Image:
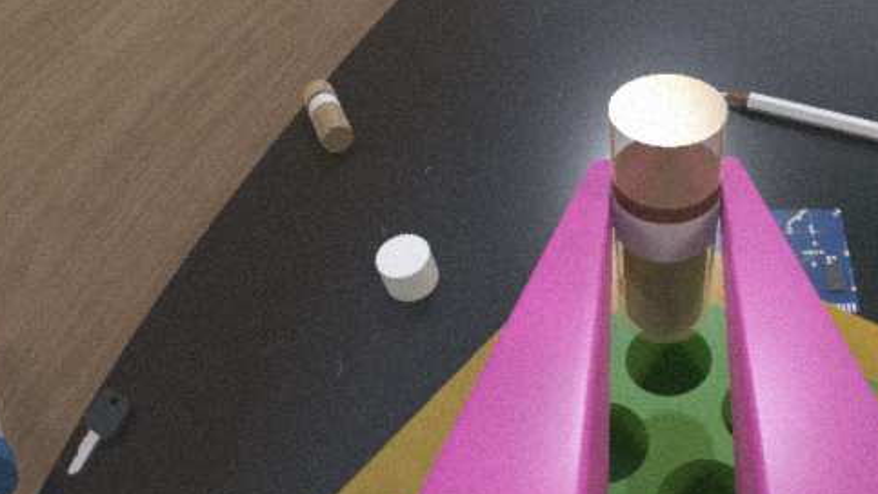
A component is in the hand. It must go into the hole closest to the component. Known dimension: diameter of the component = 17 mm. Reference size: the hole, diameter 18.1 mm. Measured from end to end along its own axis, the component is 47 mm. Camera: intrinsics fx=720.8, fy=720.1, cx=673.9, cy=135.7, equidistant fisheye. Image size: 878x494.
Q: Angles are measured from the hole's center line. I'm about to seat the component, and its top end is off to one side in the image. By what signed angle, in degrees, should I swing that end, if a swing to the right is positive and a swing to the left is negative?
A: -1.6°
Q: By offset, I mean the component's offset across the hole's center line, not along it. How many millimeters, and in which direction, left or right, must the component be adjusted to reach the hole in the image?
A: 1 mm, right
